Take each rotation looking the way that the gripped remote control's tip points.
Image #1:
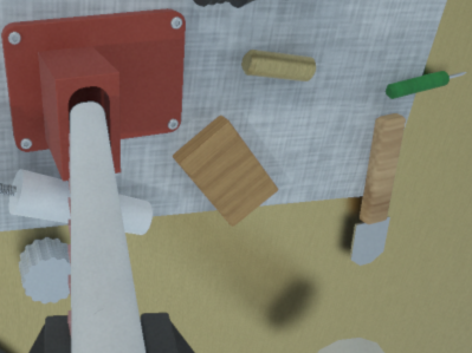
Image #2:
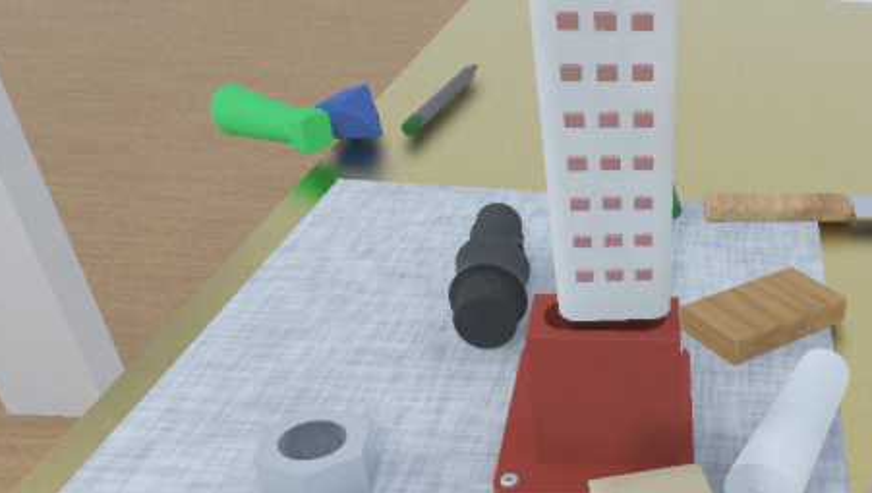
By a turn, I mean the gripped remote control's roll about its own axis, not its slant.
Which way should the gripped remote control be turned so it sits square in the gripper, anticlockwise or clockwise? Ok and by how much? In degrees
7 degrees clockwise

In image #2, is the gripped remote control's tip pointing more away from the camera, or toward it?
Away

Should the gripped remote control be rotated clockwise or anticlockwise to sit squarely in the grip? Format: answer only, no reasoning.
Clockwise
